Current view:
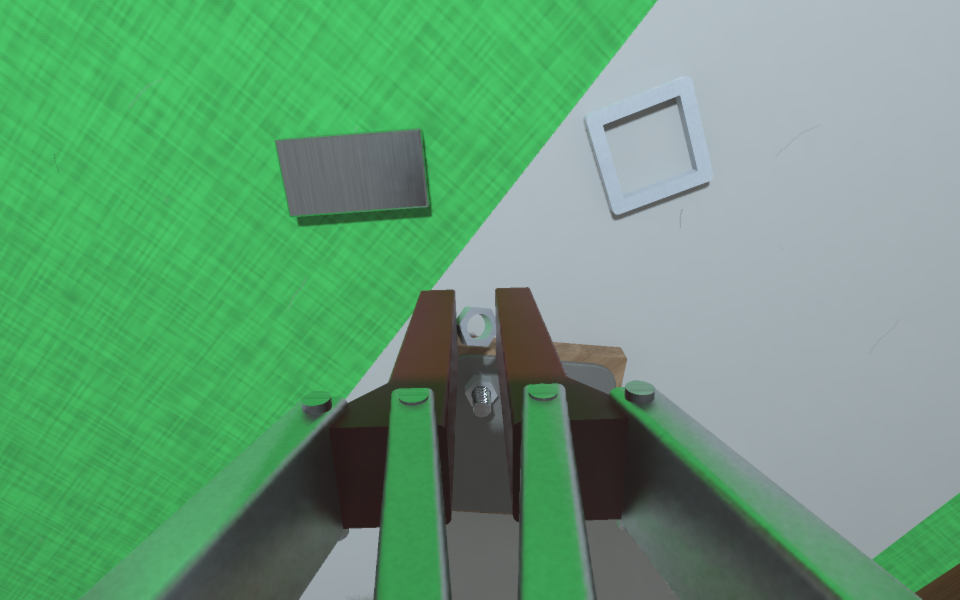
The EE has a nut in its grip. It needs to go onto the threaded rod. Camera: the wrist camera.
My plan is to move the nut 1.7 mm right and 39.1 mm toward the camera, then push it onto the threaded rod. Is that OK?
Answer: Not yet. That move goes the wrong way. Swing the nut's back end 19 degrees left and 19 degrees away from the camera, pivoting on its leading end. Shift the nut 1.7 mm right and 39.1 mm away from the camera. Then slide it straight on.
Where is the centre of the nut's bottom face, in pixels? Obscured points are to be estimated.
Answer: (473, 325)
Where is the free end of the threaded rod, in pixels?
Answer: (482, 410)
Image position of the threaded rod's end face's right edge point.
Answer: (491, 409)
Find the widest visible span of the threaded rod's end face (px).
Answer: 18
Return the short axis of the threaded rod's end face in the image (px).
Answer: 15
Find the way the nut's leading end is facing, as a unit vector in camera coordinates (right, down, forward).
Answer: [-0.34, -0.03, 0.94]
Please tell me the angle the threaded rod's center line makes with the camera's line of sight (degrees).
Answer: 33
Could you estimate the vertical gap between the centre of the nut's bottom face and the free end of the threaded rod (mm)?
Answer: 20.8
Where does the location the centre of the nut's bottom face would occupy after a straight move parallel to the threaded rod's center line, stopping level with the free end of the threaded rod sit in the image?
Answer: (472, 296)
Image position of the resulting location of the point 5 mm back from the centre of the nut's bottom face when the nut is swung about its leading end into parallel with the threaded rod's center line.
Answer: (473, 333)
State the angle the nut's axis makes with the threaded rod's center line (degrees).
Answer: 27
